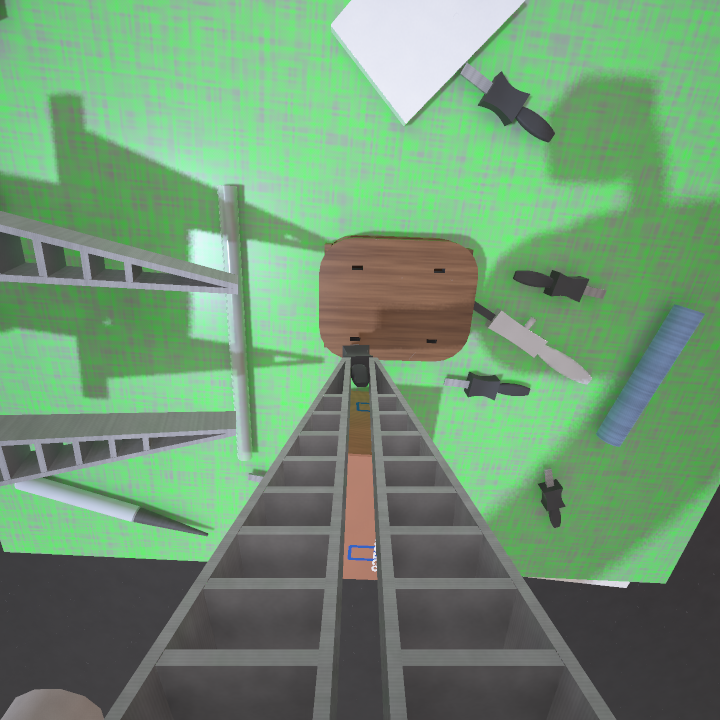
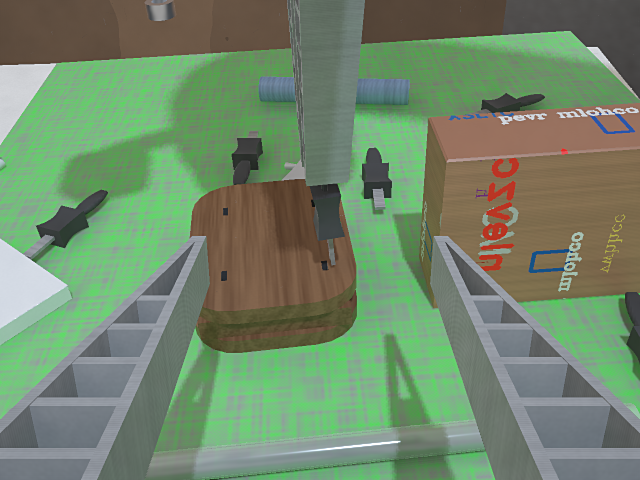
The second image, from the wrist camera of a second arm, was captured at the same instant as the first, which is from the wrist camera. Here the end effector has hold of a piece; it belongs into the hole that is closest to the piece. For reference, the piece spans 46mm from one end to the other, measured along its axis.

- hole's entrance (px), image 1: (355, 339)
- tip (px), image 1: (354, 345)
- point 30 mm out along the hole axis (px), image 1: (355, 364)
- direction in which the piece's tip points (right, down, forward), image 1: [-0.07, -0.33, 0.94]
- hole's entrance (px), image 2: (324, 265)
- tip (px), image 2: (332, 261)
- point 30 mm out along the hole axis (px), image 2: (320, 187)
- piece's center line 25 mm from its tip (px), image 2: (325, 195)
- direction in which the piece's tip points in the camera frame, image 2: [0.10, 0.81, 0.58]
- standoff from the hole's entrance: 0.16 cm
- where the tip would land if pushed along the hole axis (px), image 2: (332, 265)
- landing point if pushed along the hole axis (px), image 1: (354, 344)
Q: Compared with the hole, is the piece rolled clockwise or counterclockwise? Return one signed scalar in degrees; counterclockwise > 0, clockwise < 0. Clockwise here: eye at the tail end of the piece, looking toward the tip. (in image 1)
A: +2
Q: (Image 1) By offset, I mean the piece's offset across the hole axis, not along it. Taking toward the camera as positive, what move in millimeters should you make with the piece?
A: 2.5 mm
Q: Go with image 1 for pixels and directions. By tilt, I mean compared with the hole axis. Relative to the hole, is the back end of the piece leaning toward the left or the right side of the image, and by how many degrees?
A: Toward the right side, 3 degrees
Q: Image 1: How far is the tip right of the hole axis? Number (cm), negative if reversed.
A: -0.04
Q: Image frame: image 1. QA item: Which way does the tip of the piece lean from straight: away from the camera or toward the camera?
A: The tip leans 3° away from the camera.
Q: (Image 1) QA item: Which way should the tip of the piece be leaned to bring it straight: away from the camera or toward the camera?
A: The tip should be leaned 3° toward the camera.
